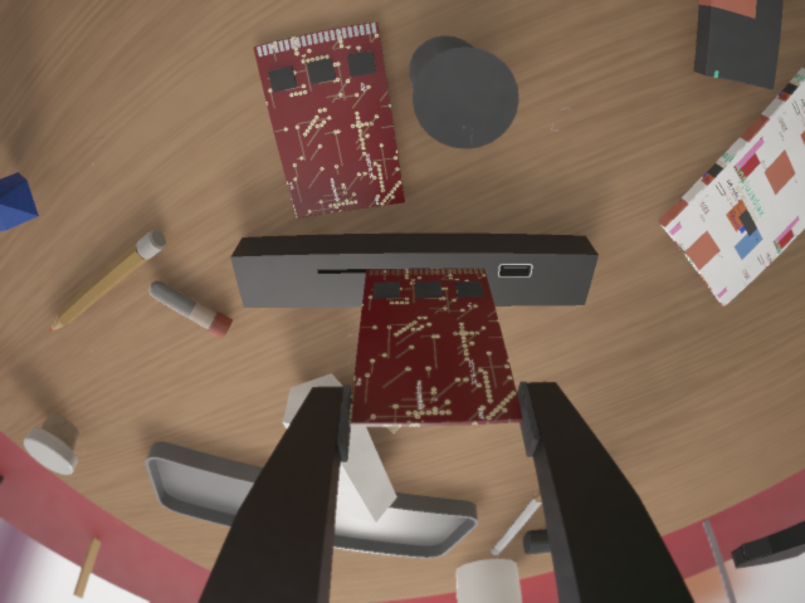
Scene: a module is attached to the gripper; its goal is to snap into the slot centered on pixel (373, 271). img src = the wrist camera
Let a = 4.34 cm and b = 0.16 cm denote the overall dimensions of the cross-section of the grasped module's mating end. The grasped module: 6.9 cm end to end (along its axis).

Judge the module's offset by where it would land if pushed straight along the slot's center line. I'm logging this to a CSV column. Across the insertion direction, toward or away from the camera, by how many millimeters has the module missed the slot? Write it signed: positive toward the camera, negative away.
5.2
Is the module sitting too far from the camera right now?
No
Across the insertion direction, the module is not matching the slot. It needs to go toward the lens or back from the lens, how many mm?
Back from the lens, 5.2 mm.
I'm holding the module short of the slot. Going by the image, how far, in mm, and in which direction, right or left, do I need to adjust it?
19.6 mm, left
